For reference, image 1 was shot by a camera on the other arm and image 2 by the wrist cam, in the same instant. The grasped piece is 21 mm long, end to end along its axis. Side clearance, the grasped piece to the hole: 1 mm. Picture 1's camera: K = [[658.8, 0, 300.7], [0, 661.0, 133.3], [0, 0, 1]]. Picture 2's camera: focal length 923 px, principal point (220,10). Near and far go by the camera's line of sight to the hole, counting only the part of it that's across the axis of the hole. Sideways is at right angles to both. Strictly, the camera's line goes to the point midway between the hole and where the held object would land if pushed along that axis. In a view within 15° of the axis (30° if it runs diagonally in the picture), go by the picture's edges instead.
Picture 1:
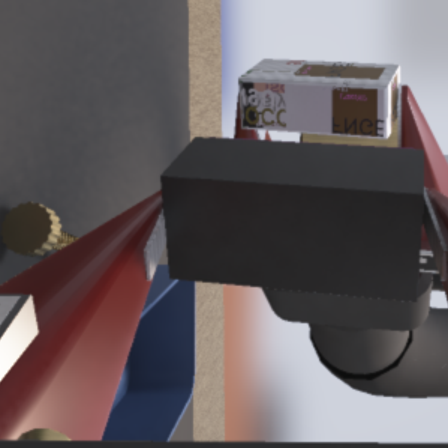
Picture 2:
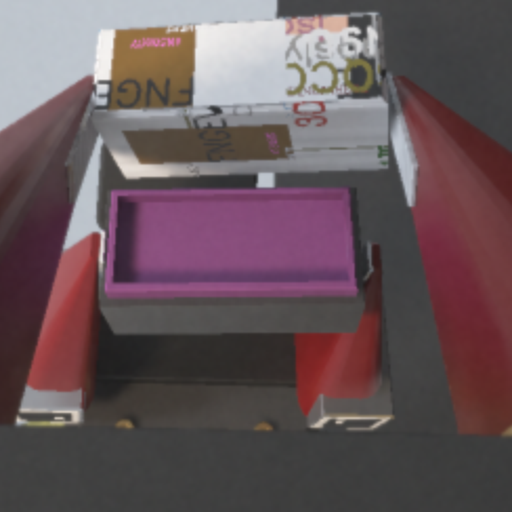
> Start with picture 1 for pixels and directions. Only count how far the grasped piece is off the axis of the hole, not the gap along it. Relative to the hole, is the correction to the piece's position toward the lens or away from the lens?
Away from the lens
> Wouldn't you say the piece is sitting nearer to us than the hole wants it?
Yes
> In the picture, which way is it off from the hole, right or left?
left
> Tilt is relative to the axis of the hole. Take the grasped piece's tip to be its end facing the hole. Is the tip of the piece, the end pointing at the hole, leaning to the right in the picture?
No
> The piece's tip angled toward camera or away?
away
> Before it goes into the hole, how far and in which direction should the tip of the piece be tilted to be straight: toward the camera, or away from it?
2.7° toward the camera
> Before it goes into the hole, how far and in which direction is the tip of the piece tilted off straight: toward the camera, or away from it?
2.7° away from the camera
